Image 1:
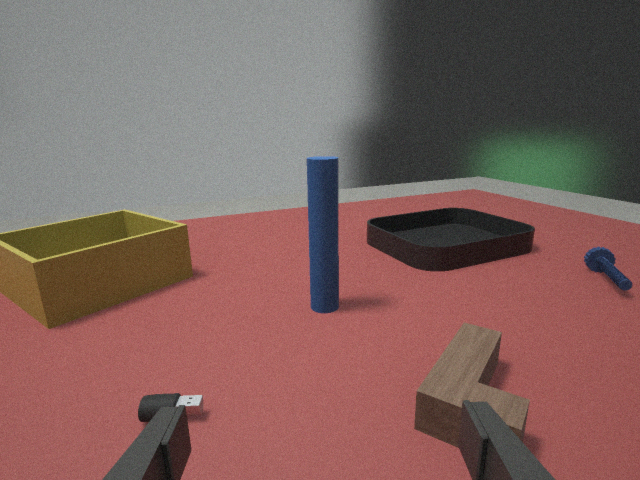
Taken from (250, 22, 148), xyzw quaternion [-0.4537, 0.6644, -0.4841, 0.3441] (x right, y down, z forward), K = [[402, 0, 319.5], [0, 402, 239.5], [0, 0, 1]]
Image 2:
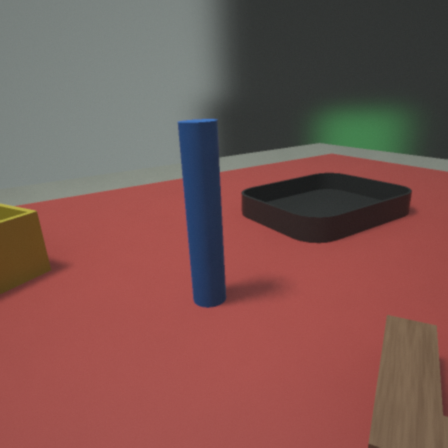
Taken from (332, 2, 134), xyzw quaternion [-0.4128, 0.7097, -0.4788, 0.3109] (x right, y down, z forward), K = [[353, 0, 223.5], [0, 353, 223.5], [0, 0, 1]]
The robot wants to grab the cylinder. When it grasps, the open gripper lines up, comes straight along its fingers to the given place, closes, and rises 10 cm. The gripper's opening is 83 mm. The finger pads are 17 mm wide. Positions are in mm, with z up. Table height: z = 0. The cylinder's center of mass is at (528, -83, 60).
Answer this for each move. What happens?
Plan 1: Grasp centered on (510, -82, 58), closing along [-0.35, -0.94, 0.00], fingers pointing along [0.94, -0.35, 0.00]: The fingers miss it, and close on air.
